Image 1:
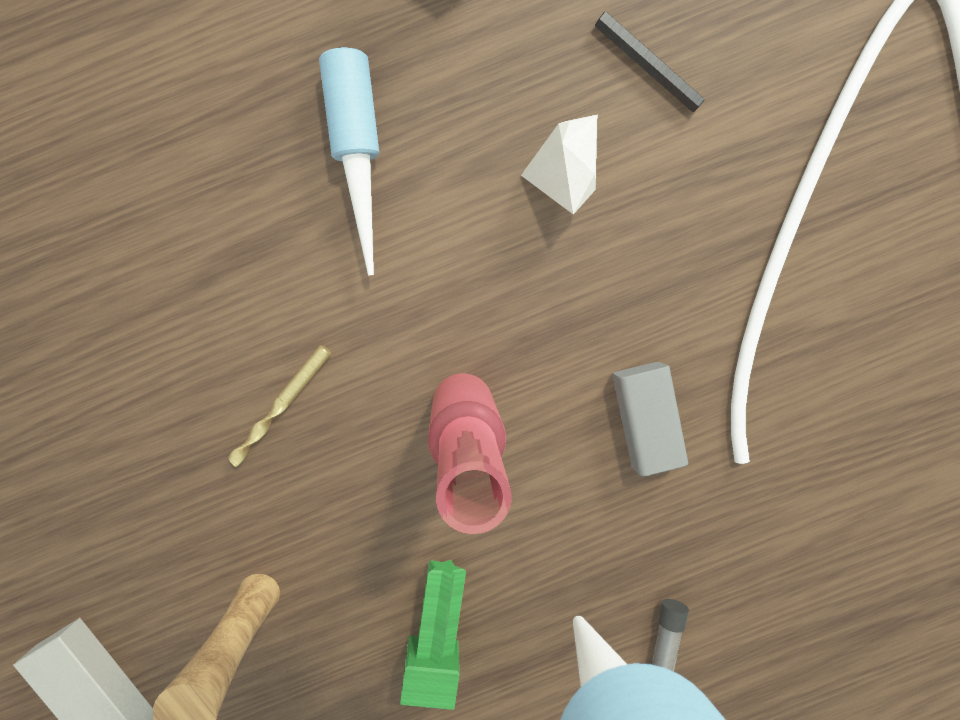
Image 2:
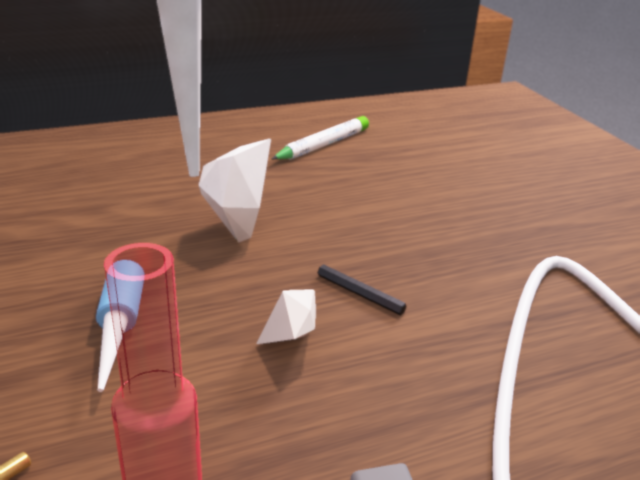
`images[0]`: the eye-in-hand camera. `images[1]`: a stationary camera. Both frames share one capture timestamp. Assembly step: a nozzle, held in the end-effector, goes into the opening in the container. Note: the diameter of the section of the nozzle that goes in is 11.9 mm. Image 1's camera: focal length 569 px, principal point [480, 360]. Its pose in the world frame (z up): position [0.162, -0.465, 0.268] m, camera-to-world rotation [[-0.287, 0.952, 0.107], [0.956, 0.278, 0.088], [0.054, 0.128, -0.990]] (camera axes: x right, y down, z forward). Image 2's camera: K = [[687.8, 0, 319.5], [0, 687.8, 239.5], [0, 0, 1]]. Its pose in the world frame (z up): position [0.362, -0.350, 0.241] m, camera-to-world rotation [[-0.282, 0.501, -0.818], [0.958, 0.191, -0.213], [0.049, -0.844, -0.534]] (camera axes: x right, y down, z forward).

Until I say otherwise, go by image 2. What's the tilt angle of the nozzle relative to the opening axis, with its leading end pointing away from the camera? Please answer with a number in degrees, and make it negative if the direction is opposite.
-17
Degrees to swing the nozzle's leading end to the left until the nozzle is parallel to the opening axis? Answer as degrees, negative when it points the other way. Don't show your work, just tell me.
1
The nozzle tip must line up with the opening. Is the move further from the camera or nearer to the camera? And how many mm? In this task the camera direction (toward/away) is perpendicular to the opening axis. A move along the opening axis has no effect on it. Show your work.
Image 2: leading end at [194, 175], opening at [138, 261]
Image 1: leading end at [578, 621], opening at [473, 498]
Let g be the gap along the axis, d the offset away from image 2's camera, and s the offset to the right in image 2
s ≈ 16.6 mm
In image 2 it looks 19.9 mm out along the axis: 0.83 g + 0.55 d - 0.03 s = 19.9
In image 1 it looks 27.2 mm out along the axis: 0.36 g - 0.93 d - 0.11 s = 27.2
Solving: g = 36.0 mm, d = -17.3 mm
Answer: 17.3 mm further
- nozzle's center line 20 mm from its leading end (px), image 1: [595, 657]
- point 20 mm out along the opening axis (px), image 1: [477, 530]
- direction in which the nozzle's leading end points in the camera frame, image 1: [0.03, 0.15, 0.99]
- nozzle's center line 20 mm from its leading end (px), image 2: [187, 94]
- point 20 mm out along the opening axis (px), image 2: [132, 202]
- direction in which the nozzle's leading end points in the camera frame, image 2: [0.03, 0.96, 0.28]
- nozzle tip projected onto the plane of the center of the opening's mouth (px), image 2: [200, 290]
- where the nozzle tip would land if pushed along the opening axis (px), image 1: [548, 543]
